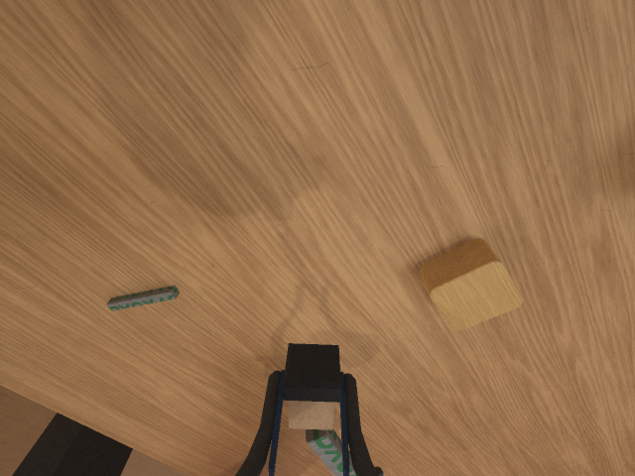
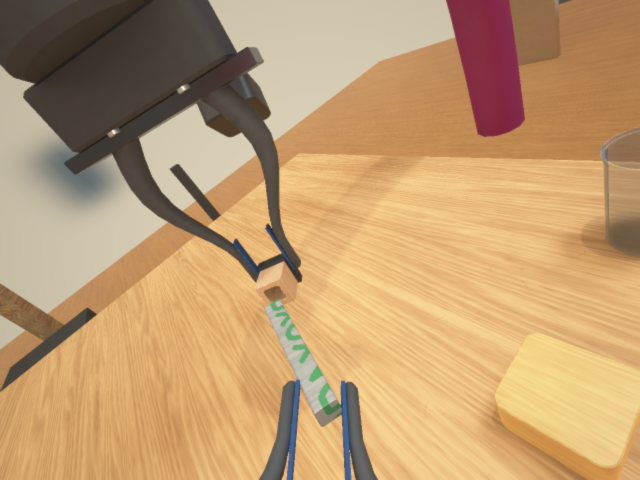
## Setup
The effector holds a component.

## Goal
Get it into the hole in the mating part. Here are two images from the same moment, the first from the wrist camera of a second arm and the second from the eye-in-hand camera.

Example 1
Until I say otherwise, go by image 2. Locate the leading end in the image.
(274, 309)

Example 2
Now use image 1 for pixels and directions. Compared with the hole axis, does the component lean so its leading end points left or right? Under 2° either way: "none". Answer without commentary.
left

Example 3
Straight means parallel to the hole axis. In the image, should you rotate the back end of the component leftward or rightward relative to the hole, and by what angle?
Leftward, 25°

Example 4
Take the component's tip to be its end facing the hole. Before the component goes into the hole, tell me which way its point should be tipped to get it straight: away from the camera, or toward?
Away

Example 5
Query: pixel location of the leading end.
(314, 428)

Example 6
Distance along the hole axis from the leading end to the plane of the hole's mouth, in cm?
1.1 cm

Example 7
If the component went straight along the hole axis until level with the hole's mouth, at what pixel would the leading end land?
(315, 409)

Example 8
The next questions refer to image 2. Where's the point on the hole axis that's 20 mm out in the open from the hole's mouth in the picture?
(268, 323)

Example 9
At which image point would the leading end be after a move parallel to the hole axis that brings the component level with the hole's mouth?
(278, 294)

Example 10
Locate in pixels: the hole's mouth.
(275, 294)

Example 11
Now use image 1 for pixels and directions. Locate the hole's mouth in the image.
(311, 409)

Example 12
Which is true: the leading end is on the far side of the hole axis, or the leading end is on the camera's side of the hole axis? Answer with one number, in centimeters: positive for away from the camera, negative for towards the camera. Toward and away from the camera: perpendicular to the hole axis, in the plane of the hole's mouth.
0.0

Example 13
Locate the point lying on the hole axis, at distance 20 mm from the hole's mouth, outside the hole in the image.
(310, 442)

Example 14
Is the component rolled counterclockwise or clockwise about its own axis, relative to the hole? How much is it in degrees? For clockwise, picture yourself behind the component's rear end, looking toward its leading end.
clockwise, 7°

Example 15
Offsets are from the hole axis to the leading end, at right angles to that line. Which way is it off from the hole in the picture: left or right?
Right

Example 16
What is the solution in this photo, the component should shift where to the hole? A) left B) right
A

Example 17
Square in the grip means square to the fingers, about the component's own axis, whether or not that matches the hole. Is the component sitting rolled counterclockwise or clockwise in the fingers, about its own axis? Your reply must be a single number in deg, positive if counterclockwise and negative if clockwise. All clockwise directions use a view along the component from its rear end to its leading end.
22

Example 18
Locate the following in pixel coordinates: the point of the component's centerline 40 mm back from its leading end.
(350, 473)

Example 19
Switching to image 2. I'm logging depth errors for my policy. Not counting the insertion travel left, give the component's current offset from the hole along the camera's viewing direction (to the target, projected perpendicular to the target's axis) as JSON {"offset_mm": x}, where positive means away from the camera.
{"offset_mm": -1}
